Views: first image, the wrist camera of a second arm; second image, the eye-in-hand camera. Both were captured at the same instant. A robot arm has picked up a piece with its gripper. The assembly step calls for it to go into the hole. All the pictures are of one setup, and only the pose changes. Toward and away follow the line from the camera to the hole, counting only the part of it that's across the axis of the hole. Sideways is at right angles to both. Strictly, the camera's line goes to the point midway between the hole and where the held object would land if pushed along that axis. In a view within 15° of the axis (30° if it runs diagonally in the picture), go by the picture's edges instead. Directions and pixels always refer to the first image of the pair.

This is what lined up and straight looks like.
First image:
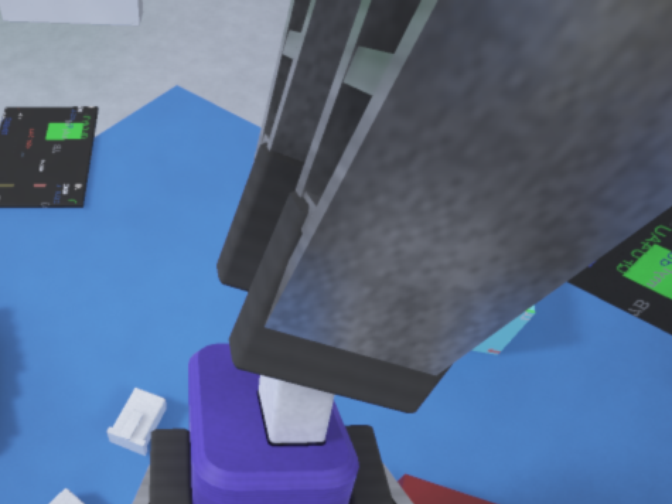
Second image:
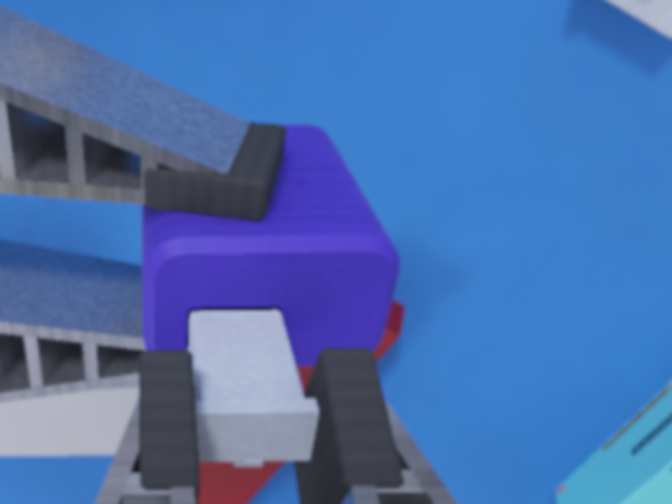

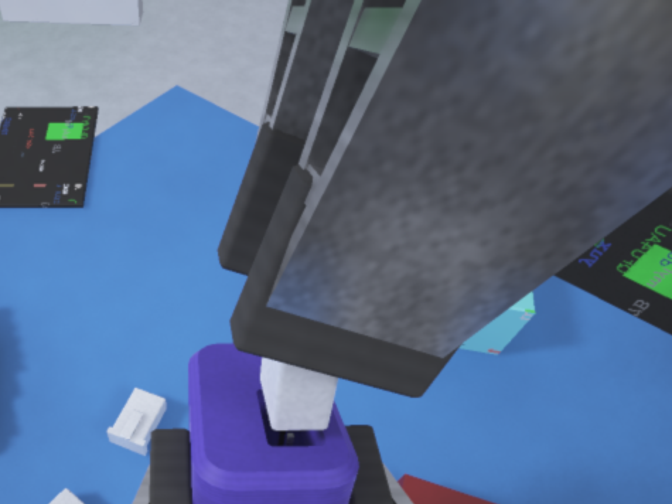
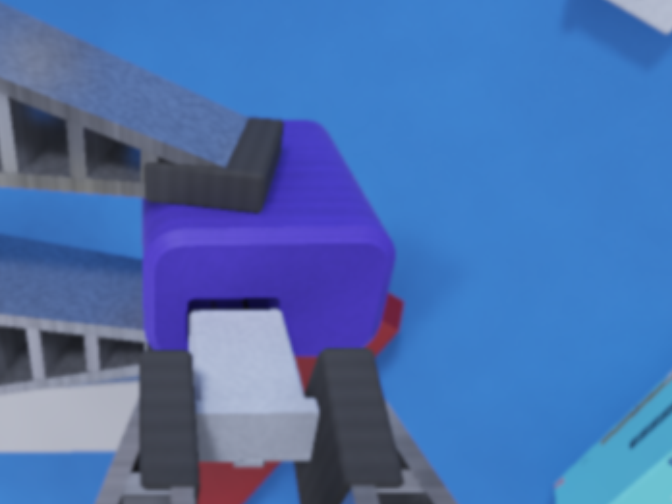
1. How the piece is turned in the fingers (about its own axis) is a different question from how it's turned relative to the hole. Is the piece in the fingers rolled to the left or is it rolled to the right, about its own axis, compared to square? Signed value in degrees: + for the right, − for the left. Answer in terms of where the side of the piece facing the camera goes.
0

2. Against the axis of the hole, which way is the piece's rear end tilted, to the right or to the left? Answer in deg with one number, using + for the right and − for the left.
0

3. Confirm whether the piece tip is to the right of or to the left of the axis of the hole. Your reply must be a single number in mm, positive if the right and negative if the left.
0.0

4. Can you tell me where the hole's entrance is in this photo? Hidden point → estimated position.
[289, 415]

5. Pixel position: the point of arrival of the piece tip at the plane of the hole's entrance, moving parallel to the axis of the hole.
[289, 415]

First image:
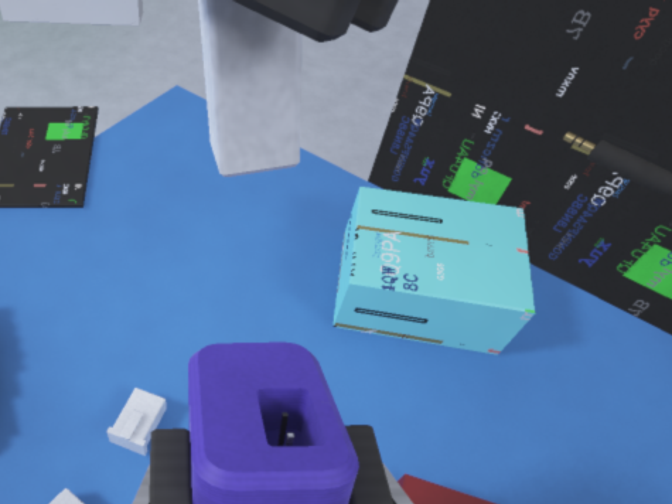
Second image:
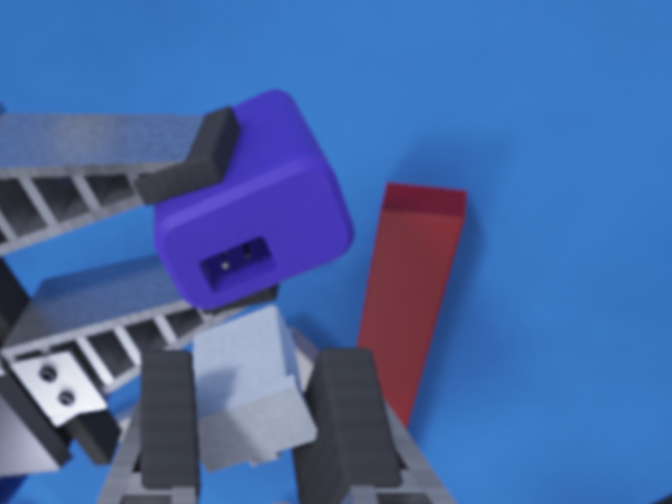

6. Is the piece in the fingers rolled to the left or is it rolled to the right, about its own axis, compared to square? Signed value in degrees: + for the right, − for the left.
26

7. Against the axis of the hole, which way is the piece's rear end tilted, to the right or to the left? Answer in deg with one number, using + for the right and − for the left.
-6

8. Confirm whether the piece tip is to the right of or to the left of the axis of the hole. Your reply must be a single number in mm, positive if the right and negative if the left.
-7.0

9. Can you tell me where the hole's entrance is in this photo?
[289, 415]

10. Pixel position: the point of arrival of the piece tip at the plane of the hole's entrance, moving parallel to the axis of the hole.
[234, 415]

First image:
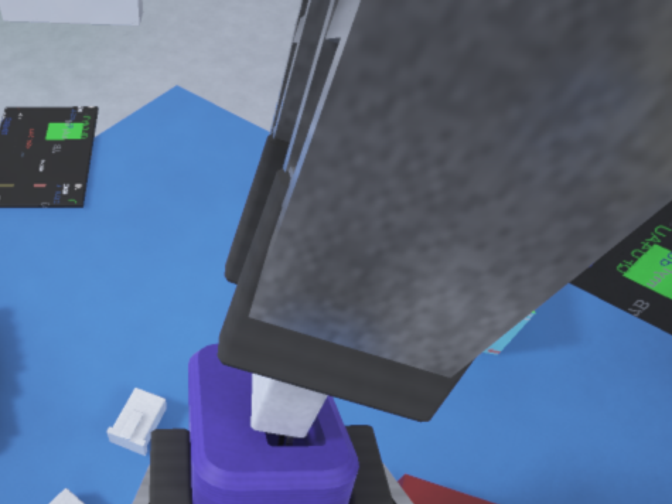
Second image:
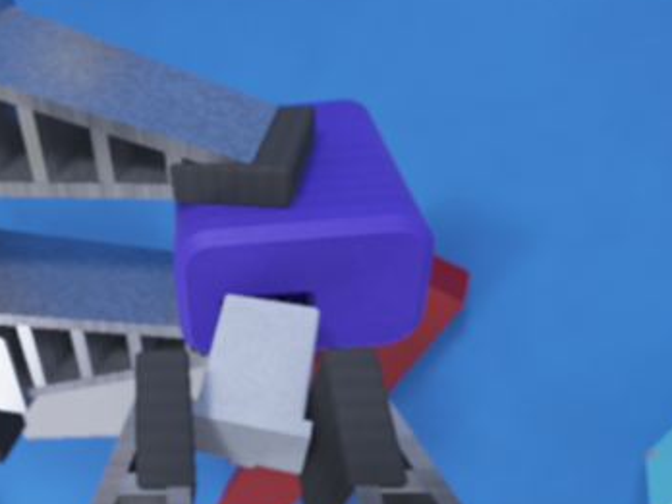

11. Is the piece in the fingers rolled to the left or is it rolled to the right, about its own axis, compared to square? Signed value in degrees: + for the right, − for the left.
2

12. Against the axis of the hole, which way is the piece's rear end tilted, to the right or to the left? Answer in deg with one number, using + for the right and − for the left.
11

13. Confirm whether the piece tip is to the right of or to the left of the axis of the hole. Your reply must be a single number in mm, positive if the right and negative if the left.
-1.7

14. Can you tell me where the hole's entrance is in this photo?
[289, 415]

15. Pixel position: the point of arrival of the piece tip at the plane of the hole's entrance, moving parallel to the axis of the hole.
[275, 415]

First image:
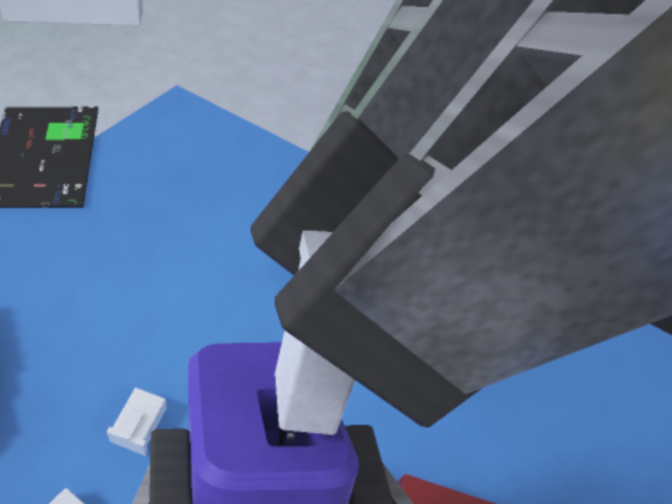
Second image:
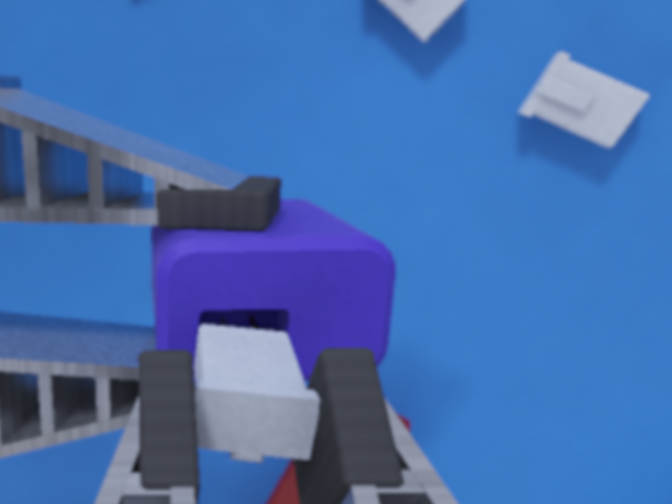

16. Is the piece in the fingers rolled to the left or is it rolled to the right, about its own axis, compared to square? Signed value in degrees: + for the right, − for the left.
-5

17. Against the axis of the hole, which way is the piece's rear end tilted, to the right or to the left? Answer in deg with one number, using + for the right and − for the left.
5

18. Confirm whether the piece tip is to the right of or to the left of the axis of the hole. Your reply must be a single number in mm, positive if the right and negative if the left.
1.5

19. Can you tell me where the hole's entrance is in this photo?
[289, 415]

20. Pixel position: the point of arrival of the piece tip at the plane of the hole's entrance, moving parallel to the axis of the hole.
[300, 419]

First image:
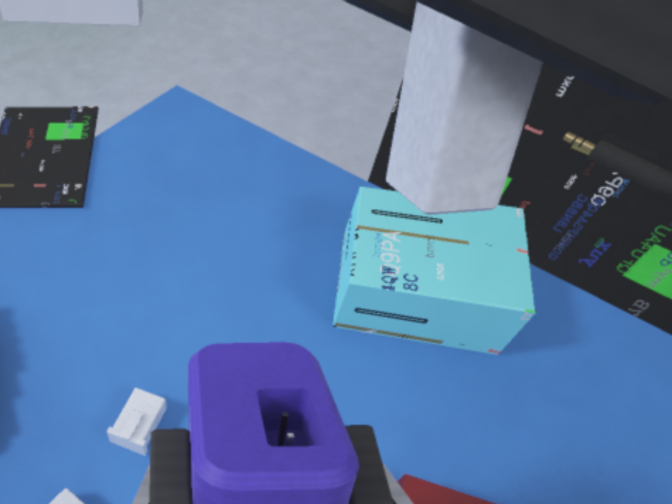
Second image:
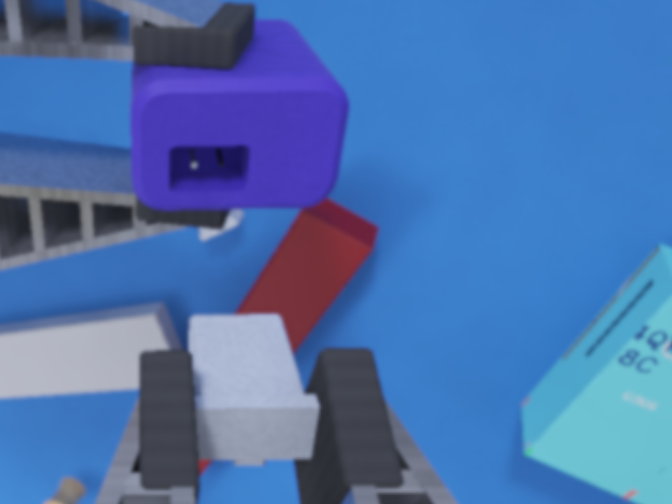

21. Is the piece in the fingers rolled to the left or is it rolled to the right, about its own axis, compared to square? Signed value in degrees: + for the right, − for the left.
0

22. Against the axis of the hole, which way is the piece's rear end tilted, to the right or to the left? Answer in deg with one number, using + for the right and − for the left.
-3

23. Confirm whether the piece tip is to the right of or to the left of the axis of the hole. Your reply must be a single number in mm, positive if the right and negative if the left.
10.3

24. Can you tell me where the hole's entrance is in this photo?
[289, 415]

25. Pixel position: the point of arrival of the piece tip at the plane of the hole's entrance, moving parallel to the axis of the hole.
[375, 406]
